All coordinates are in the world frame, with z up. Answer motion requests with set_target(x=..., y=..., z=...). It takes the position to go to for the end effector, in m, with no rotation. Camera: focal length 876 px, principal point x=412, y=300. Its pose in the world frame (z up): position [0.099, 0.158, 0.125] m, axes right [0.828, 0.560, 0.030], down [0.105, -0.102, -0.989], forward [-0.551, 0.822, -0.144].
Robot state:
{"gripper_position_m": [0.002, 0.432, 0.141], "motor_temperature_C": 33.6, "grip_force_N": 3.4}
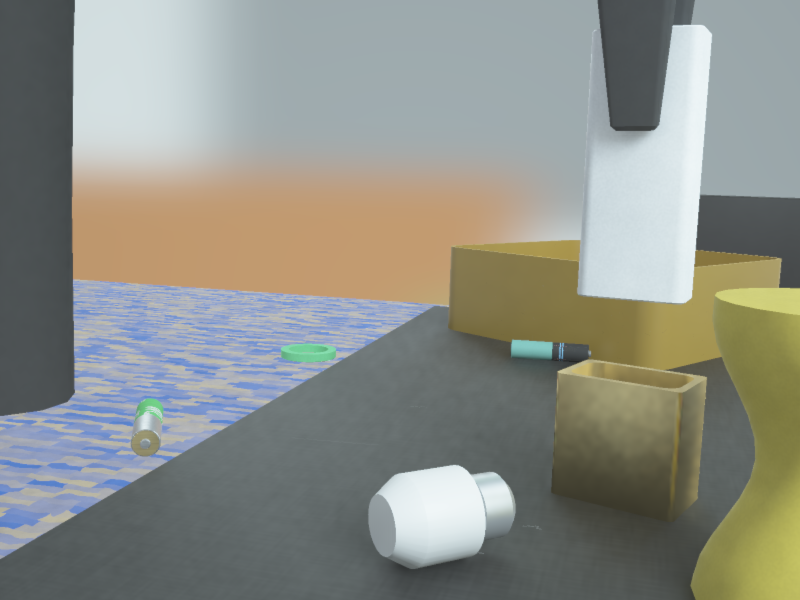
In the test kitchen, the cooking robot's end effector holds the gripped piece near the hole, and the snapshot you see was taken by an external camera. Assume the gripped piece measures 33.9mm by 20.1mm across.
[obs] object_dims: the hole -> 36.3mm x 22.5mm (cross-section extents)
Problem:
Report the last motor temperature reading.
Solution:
33.6 C

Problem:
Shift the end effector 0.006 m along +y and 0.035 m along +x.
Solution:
set_target(x=0.037, y=0.438, z=0.141)
